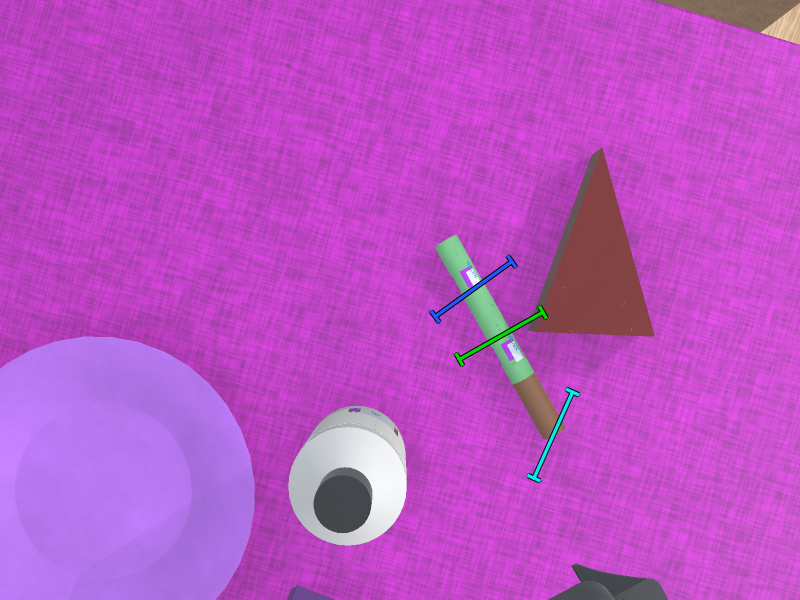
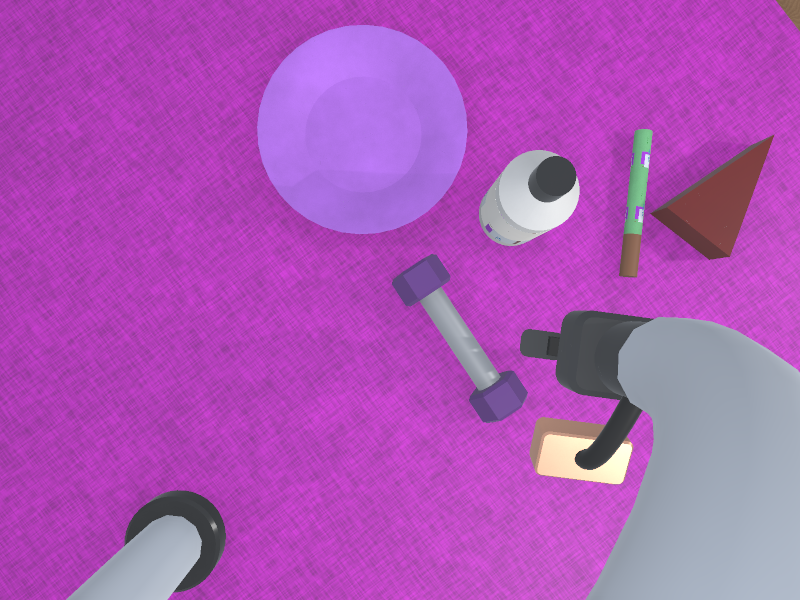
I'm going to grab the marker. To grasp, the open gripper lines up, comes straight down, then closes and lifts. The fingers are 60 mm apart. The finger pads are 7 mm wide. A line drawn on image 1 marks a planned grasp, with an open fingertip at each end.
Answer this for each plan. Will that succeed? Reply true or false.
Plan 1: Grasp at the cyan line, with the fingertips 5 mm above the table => false
